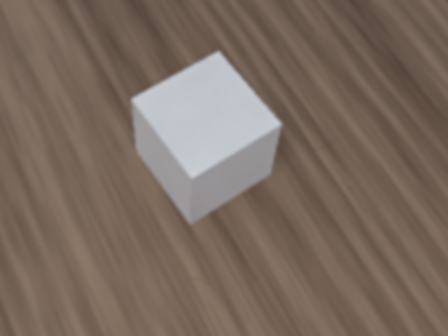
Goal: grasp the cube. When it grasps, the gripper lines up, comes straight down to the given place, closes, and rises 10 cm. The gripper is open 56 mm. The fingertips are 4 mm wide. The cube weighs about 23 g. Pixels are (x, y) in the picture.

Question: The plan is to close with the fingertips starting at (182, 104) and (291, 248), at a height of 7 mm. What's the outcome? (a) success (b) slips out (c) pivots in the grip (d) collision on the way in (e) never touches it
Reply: a
